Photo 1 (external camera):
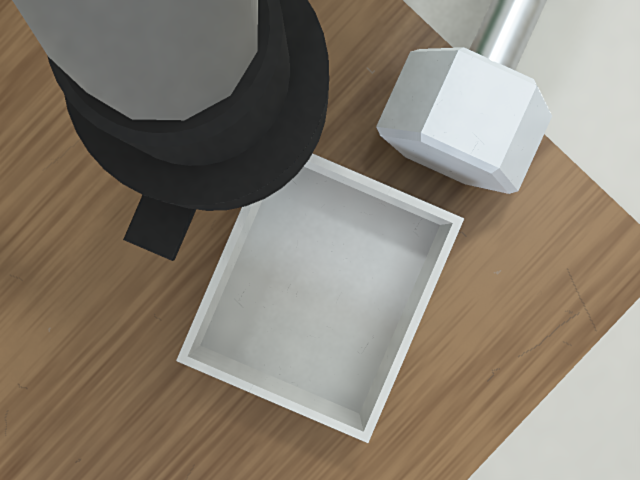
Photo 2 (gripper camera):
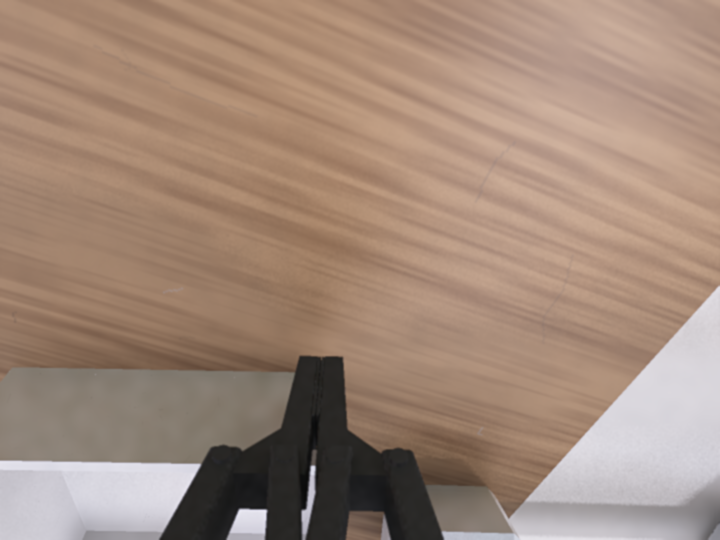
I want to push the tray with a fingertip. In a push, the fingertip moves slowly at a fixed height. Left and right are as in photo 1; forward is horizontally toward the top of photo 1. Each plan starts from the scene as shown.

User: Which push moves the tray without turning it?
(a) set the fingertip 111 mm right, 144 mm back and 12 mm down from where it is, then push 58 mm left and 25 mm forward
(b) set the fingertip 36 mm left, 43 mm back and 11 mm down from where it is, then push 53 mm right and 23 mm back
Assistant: (b)

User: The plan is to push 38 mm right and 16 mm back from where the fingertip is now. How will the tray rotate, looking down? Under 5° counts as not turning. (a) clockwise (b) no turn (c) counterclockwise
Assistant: a

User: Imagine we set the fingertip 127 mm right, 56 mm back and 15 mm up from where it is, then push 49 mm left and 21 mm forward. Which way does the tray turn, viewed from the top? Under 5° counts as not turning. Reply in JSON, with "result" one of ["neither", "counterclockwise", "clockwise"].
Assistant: {"result": "counterclockwise"}

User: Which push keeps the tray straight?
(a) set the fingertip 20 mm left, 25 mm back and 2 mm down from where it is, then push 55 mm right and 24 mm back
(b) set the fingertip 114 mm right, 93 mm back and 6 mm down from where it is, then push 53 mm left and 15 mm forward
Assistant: (b)
